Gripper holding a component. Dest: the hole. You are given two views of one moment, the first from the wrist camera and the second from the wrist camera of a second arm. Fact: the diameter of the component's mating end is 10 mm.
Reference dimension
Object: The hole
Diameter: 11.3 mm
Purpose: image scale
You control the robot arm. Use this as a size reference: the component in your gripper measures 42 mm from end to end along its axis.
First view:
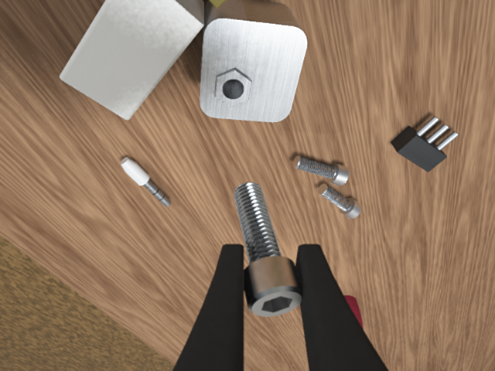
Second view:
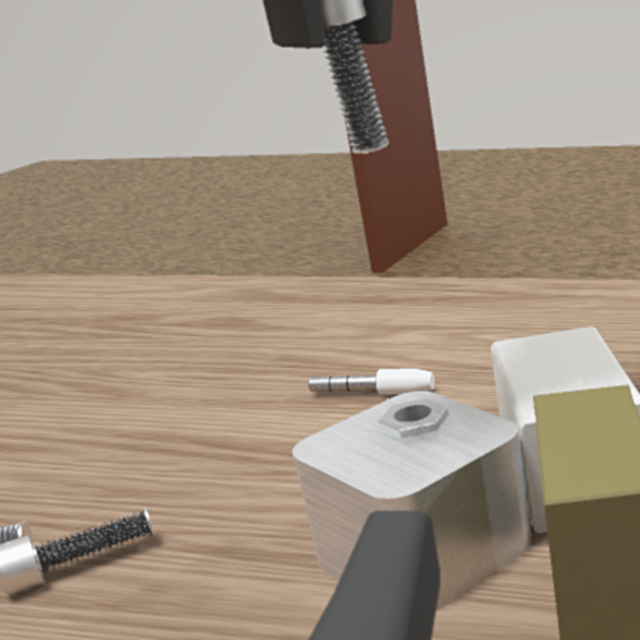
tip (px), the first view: (247, 191)
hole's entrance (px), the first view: (233, 89)
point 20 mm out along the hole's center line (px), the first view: (235, 109)
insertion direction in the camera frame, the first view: [-0.08, -0.68, 0.73]
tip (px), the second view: (370, 147)
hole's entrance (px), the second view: (412, 413)
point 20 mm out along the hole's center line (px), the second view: (402, 351)
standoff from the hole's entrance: 78.6 mm
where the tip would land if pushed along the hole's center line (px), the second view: (416, 415)
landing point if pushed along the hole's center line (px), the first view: (233, 85)
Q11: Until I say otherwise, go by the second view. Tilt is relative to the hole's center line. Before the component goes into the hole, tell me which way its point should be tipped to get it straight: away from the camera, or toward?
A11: Toward
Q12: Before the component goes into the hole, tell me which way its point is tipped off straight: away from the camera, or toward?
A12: Away
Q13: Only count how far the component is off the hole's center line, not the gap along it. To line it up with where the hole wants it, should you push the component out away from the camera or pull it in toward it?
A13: Push out
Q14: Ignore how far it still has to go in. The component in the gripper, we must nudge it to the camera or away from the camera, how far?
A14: Away from the camera, 1.7 mm.
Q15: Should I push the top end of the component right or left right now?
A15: Right
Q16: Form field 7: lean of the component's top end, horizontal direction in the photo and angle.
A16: Left, 6°
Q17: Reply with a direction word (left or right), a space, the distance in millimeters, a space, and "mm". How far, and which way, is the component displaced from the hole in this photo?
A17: right 0.9 mm
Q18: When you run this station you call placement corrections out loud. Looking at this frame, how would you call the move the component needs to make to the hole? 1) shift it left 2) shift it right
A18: 1
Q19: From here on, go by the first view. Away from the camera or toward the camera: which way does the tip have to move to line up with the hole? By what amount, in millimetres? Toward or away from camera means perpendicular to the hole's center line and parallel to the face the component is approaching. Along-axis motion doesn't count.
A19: away, 1.8 mm
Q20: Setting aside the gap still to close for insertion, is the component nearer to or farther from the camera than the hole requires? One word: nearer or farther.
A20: nearer
